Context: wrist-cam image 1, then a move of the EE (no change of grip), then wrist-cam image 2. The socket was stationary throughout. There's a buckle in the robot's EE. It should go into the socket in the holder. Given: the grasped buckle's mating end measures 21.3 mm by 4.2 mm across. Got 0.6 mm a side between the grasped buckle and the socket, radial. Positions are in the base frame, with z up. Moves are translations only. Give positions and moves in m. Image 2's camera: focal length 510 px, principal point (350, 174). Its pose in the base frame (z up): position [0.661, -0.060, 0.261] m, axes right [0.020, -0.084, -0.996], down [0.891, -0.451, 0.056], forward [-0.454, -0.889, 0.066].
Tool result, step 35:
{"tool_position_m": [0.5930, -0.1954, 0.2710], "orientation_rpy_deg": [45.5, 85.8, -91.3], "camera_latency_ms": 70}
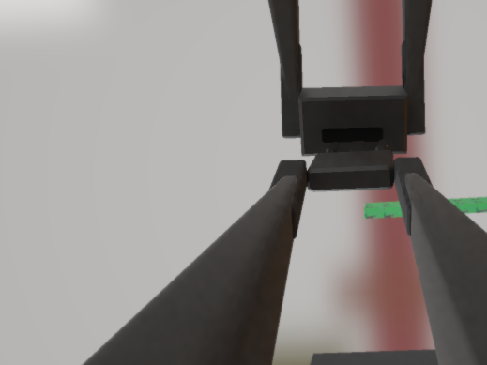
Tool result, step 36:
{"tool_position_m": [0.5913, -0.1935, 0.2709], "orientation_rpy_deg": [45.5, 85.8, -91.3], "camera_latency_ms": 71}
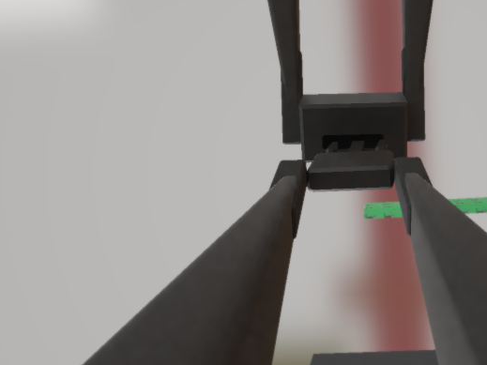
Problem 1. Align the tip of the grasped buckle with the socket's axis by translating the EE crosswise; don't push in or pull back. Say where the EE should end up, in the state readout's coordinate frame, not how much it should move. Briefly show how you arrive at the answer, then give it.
Now at [0.5913, -0.1935, 0.2709]
Move by [-0.0005, 0.0007, 0.0020]
x: 0.5913 - 0.0005 = 0.5908
y: -0.1935 + 0.0007 = -0.1928
z: 0.2709 + 0.0020 = 0.2729
Answer: [0.5908, -0.1928, 0.2729]
